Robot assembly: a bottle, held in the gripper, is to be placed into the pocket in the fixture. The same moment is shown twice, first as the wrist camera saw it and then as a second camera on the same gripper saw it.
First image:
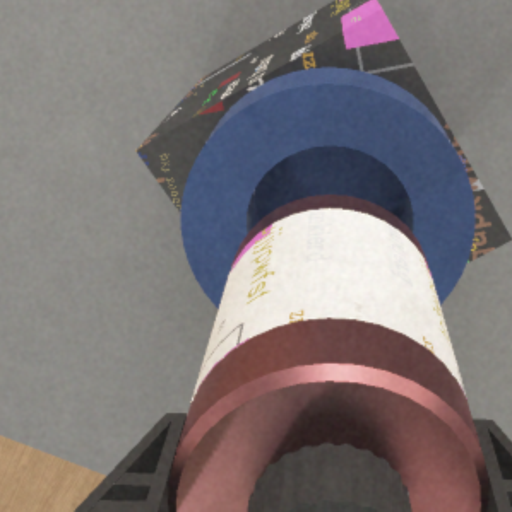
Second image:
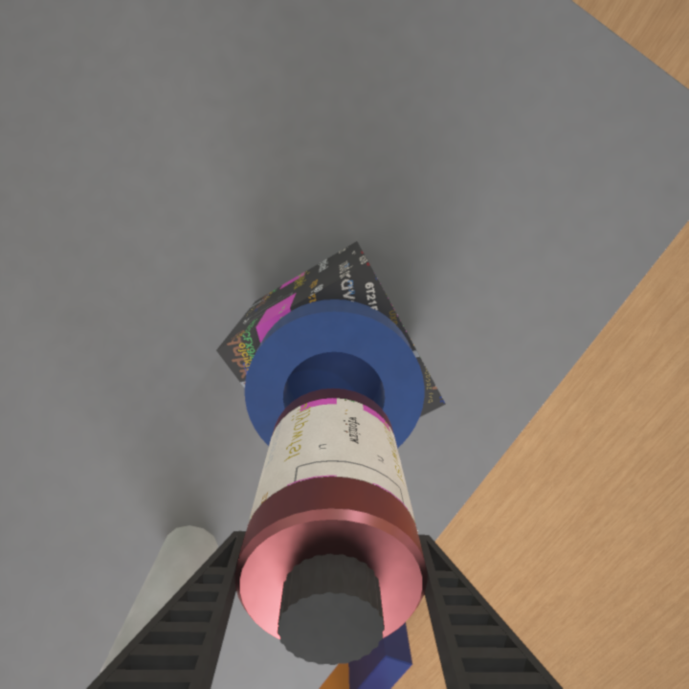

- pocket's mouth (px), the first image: (330, 225)
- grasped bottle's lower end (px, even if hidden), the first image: (330, 283)
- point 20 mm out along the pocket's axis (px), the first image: (330, 251)
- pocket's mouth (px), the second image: (334, 399)
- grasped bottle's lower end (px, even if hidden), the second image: (333, 440)
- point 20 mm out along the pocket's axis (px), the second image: (334, 416)
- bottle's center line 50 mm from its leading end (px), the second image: (332, 516)
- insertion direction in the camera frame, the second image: [-0.02, -0.35, 0.94]
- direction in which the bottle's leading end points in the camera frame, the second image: [-0.02, -0.35, 0.94]
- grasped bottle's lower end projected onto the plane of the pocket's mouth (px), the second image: (333, 399)
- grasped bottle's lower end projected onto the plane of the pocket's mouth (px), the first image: (330, 223)
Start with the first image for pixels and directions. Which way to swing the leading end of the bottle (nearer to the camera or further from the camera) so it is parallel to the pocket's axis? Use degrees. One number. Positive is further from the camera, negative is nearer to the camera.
0
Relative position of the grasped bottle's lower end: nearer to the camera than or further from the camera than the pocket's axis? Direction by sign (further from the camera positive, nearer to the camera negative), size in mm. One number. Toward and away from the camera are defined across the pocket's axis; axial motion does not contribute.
-0.5
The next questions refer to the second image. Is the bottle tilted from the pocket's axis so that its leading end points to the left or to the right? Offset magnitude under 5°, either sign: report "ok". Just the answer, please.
ok
